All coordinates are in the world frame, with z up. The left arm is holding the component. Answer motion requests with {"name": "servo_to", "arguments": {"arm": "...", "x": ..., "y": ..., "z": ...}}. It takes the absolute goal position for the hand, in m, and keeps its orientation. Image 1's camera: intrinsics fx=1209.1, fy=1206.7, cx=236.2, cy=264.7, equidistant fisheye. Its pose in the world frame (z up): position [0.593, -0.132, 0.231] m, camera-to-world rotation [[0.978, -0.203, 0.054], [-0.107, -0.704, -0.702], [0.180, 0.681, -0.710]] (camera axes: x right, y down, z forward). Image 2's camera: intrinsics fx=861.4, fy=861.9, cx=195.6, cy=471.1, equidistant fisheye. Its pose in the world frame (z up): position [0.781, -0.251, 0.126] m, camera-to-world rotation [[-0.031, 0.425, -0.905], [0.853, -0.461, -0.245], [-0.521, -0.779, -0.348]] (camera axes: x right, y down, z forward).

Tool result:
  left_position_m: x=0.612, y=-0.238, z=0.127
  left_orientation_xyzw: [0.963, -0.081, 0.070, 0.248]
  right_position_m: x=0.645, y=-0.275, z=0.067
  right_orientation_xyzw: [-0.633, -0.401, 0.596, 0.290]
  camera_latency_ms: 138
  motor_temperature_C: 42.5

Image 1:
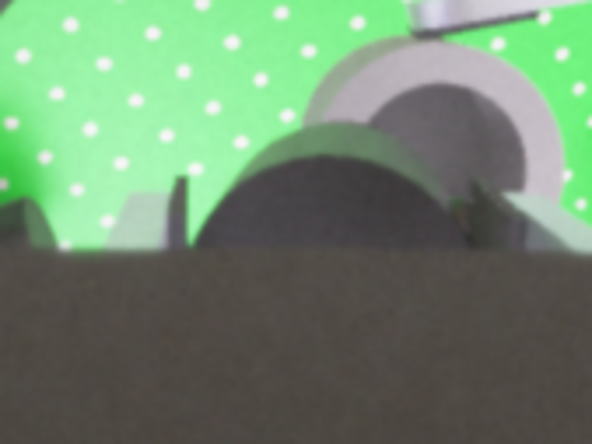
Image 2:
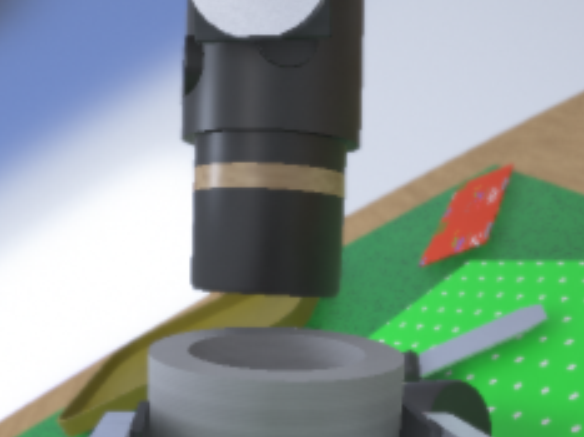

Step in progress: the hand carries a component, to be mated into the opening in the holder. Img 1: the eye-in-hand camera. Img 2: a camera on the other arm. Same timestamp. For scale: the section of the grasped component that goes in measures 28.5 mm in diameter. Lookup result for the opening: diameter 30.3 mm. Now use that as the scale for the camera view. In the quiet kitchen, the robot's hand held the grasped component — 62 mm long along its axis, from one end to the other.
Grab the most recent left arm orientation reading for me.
[0.963, -0.081, 0.070, 0.248]

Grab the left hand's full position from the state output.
x=0.612, y=-0.238, z=0.127
